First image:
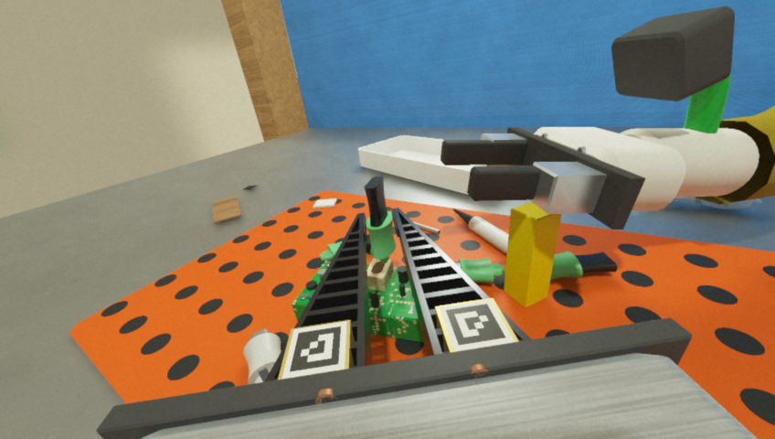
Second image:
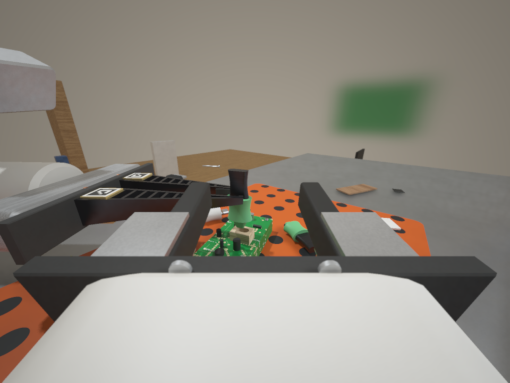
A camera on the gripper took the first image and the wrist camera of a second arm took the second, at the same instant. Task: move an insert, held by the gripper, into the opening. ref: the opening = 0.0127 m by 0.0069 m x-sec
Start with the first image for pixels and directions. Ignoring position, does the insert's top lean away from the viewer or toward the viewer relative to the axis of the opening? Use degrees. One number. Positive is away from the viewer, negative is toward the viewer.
-1

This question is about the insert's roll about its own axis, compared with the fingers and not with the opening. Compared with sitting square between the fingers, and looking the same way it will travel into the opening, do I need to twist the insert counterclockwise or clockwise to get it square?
counterclockwise

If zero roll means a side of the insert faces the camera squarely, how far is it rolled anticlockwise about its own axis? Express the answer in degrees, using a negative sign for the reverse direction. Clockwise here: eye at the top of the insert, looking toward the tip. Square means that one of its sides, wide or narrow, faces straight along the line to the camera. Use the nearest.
-22
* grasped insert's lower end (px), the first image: (385, 260)
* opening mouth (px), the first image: (378, 267)
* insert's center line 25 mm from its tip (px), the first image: (380, 223)
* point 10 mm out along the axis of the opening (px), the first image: (375, 254)
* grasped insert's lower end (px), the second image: (240, 226)
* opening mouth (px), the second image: (242, 229)
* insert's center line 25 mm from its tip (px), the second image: (239, 200)
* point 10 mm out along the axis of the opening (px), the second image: (242, 219)
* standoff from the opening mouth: 5.9 mm
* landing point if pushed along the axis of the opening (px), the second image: (240, 232)
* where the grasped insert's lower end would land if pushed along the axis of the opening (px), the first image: (386, 267)

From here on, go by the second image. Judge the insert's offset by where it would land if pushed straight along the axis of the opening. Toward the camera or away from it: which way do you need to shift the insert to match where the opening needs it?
Away

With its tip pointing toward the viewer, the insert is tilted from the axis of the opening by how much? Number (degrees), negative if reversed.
0

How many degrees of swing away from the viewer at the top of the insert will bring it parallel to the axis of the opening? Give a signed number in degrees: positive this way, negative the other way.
0
